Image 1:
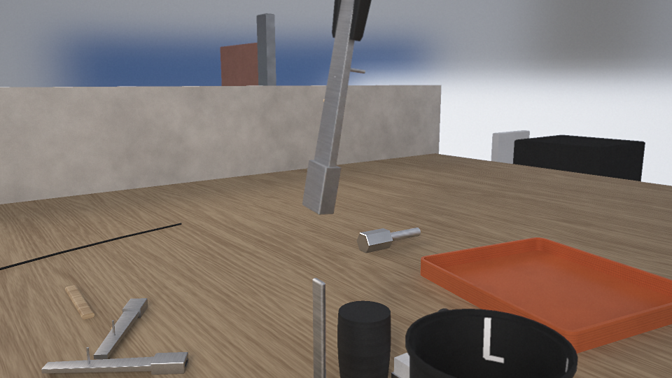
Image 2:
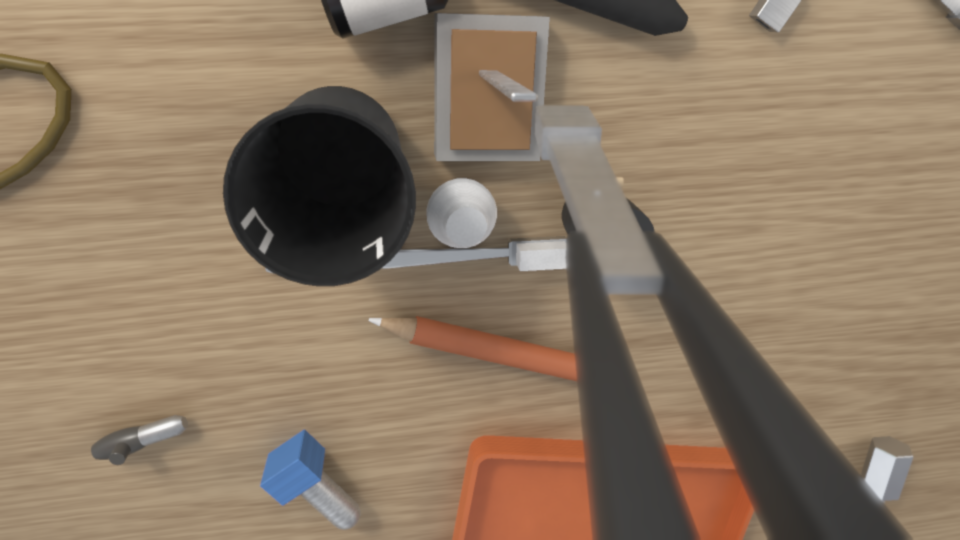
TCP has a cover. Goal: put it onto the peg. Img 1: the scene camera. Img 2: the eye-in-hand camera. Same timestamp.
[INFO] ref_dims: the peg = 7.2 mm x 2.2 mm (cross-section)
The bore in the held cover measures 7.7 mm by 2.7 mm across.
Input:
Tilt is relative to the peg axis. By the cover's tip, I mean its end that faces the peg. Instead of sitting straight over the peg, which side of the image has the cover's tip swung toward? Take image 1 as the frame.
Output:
Left
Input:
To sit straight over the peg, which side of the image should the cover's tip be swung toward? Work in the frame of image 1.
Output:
Right
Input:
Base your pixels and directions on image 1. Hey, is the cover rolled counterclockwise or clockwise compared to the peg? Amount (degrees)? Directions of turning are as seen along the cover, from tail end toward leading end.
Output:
counterclockwise, 2 deg
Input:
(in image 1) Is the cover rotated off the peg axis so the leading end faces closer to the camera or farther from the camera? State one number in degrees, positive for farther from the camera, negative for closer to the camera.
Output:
3
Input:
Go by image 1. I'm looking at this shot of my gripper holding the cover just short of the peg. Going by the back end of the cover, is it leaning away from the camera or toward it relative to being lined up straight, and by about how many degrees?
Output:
Toward the camera, 3°
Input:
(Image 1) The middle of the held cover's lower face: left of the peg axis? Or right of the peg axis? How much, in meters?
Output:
left, 0.0003 m
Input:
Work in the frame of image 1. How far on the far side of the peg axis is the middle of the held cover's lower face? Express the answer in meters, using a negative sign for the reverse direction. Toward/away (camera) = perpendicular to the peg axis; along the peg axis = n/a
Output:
0.0035
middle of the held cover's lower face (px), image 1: [317, 209]
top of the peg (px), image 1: [318, 280]
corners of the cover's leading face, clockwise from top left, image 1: [301, 204], [316, 204], [334, 214], [318, 215]
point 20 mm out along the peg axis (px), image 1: [318, 229]
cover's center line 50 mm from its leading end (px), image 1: [338, 76]
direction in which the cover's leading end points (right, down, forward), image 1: [-0.16, 0.96, 0.24]
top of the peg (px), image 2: [525, 97]
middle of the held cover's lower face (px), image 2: [561, 120]
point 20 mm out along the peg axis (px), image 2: [541, 108]
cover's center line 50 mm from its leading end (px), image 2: [596, 203]
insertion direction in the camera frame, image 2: [-0.13, -0.38, 0.92]
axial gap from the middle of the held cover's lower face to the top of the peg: 0.0269 m
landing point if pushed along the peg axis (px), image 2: [536, 103]
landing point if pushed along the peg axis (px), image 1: [318, 277]
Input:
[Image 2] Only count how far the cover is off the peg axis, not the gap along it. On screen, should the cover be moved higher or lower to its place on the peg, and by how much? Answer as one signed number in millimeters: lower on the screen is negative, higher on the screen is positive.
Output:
+1.7 mm
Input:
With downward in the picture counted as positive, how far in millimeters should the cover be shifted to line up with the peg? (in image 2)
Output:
-1.7 mm
